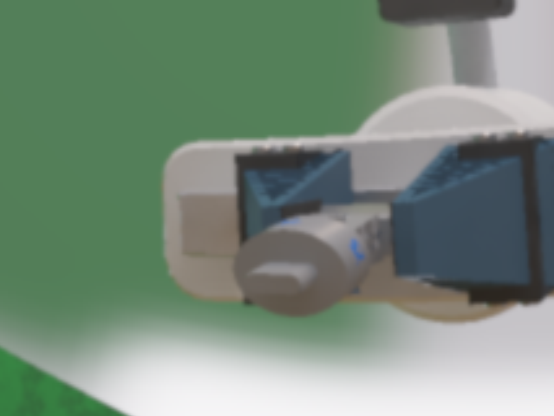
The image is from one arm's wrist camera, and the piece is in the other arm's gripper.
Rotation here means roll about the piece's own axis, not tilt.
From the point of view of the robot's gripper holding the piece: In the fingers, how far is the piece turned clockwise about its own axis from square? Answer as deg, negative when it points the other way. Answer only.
0
